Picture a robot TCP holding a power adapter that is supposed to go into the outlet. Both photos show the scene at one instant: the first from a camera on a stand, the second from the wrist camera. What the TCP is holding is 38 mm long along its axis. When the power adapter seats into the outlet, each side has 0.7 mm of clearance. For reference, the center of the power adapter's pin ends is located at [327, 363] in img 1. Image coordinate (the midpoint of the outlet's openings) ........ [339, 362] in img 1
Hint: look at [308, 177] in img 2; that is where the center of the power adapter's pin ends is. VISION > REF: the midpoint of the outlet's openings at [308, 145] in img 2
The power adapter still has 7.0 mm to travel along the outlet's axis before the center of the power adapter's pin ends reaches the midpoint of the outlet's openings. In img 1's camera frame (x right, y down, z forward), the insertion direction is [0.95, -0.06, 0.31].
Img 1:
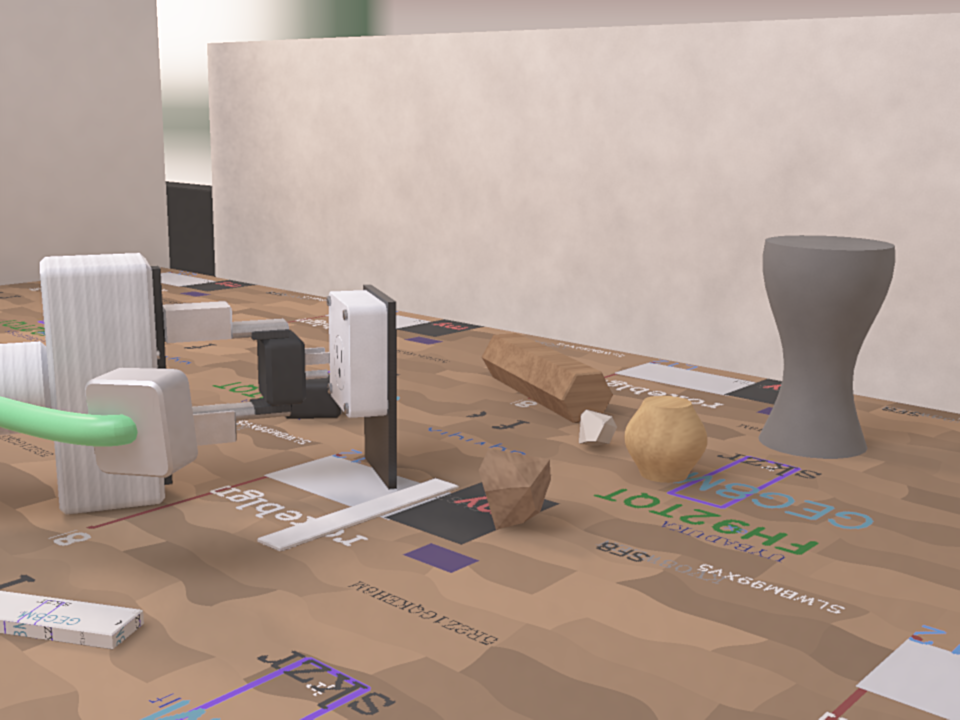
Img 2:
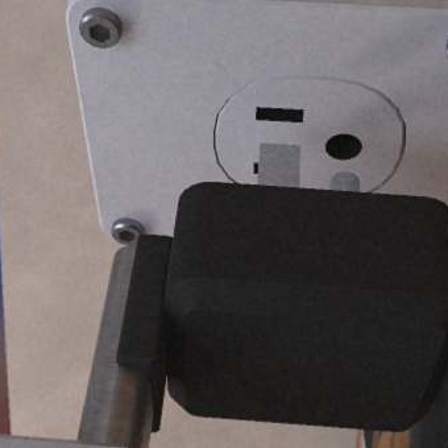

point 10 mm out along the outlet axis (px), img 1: [322, 363]
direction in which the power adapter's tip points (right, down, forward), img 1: [0.93, -0.08, 0.35]
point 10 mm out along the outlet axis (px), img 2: [306, 189]
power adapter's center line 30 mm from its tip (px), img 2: [306, 326]
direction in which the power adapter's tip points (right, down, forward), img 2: [0.07, -0.76, 0.64]
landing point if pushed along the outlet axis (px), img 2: [309, 146]
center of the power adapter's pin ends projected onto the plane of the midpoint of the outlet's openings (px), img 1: [339, 363]
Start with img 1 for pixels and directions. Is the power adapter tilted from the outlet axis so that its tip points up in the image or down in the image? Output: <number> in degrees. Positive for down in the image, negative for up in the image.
-1.1
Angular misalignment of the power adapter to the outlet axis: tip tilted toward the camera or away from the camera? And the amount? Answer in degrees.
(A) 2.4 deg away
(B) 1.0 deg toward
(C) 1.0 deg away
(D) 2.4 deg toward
A
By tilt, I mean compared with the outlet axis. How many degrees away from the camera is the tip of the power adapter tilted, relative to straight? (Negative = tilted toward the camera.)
2.4°
